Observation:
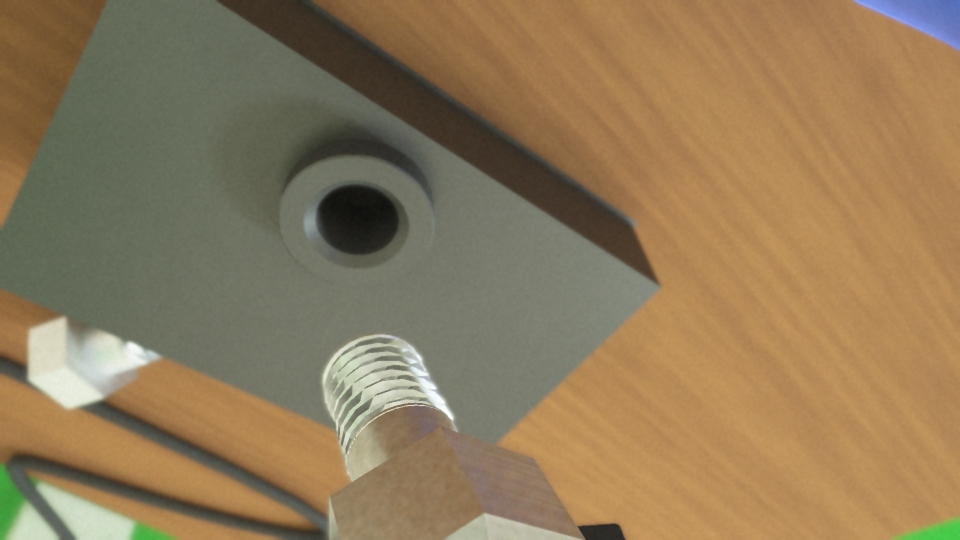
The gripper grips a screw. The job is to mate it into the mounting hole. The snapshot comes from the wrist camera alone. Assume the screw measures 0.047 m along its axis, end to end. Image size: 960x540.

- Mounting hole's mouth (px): [356, 226]
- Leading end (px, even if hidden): [371, 374]
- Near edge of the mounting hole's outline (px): [359, 189]
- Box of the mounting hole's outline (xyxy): [314, 189, 398, 260]
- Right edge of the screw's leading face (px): [415, 370]
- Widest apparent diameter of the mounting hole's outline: 84 px
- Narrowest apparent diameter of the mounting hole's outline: 70 px
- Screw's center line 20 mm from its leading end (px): [406, 457]
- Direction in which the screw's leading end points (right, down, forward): [-0.35, -0.45, 0.82]
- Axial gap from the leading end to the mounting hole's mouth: 40.7 mm
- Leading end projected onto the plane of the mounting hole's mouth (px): [379, 234]
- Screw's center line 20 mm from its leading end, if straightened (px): [365, 476]

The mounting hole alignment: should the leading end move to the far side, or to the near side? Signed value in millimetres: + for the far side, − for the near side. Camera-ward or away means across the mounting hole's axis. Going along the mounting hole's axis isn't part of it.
-1.5

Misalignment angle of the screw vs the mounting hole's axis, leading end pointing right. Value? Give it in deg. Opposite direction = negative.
-15

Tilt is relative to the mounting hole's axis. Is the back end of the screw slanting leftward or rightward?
It slants rightward.

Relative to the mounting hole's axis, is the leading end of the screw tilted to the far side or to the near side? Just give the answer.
Far side

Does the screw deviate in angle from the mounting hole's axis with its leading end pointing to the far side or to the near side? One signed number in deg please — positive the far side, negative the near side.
9
